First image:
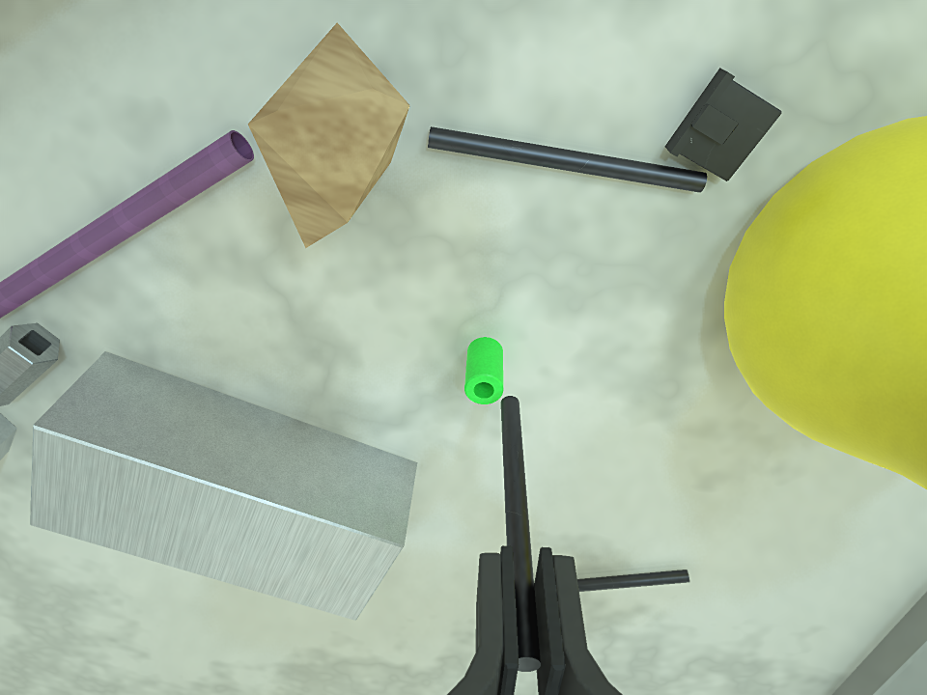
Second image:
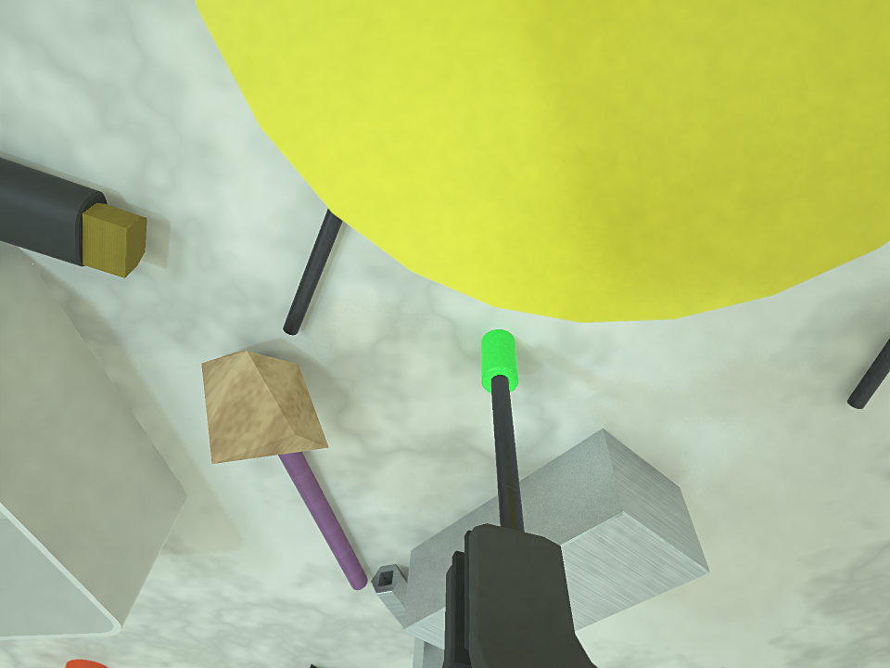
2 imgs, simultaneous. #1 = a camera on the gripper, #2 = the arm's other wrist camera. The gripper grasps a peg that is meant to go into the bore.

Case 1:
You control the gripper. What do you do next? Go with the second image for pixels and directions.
Shift the peg 7.6 mm away from the viewer. Then guide it straight in.
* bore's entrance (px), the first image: (483, 390)
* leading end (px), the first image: (509, 402)
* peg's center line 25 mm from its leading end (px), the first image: (514, 474)
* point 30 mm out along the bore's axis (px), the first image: (481, 469)
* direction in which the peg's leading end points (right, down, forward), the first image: [0.03, -0.58, 0.82]
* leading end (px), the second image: (499, 382)
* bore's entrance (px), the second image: (500, 382)
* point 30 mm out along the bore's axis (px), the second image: (504, 461)
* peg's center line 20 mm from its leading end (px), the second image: (504, 435)
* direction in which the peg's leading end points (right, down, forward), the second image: [0.03, -0.58, 0.82]
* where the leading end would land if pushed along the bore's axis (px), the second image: (498, 361)
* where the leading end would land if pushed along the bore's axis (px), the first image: (509, 382)
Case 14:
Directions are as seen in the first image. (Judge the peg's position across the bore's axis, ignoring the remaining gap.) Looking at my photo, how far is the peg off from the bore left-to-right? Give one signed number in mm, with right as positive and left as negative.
+7.0 mm
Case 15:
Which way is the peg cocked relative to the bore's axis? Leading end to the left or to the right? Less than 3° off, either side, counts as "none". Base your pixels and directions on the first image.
none
